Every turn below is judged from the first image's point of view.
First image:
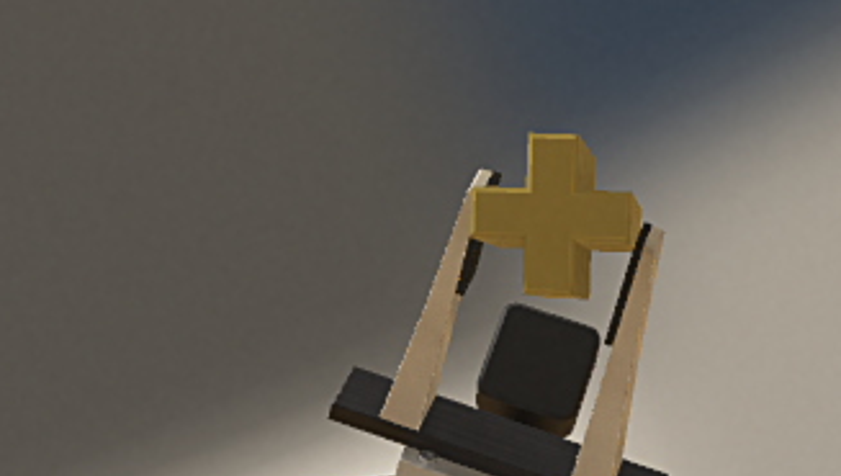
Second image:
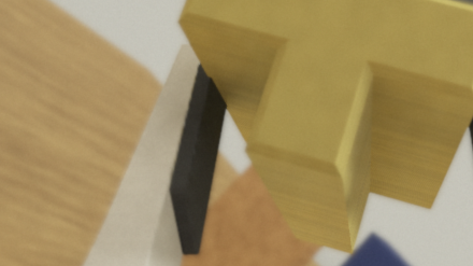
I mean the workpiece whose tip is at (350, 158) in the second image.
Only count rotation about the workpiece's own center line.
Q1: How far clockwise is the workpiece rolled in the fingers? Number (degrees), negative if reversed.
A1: -16
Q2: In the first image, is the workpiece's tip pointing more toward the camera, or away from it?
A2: toward
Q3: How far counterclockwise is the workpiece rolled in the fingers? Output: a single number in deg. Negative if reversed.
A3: +16
